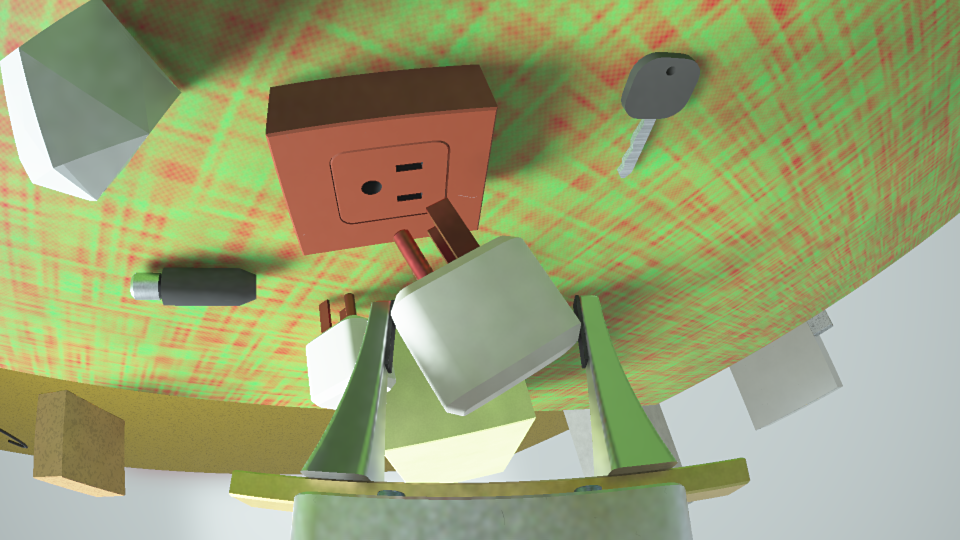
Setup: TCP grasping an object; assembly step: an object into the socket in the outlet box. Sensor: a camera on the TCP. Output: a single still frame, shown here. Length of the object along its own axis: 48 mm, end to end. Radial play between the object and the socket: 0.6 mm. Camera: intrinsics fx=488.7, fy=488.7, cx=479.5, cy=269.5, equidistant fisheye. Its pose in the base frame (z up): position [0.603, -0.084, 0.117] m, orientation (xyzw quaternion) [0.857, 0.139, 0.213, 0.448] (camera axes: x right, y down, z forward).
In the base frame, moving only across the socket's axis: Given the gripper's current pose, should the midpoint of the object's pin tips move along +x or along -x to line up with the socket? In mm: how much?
4.4 mm -x
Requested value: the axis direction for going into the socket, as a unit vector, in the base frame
[0.00, 0.00, -1.00]
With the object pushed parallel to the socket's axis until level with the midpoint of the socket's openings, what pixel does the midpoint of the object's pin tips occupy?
(409, 179)
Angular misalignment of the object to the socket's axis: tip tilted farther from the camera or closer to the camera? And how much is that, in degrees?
10.7 degrees closer
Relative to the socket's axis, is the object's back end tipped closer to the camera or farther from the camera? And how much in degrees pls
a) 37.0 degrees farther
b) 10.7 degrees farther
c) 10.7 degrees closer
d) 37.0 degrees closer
b
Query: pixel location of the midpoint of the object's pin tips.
(419, 223)
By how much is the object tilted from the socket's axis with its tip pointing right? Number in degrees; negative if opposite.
-18.1
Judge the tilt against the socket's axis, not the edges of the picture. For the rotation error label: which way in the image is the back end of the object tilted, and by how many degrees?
Right, 18.1°
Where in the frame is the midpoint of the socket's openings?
(391, 184)
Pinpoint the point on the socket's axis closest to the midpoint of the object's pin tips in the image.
(400, 229)
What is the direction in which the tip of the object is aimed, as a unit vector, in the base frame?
[-0.36, 0.02, -0.93]
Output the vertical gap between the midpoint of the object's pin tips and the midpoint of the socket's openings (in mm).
16.5
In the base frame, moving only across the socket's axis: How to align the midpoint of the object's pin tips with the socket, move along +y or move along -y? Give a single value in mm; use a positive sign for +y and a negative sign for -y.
-3.2
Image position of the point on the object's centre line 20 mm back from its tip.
(458, 284)
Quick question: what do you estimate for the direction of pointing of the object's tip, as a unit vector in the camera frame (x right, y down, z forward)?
[-0.53, -0.80, 0.29]
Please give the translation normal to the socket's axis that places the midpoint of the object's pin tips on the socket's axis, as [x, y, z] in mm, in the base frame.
[-4.4, -3.2, 0.0]
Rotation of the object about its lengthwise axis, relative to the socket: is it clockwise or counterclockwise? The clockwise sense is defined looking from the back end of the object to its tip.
Counterclockwise
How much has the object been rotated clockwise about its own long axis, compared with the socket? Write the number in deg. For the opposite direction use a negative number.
-6.3
